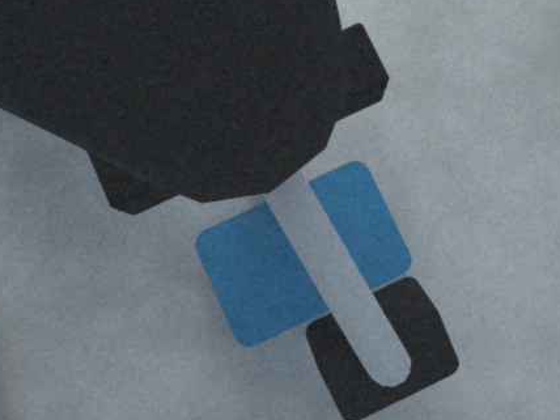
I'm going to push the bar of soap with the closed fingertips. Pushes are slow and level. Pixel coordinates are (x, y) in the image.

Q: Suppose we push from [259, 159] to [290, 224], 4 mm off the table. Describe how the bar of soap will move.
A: It slides along with almost no turn.
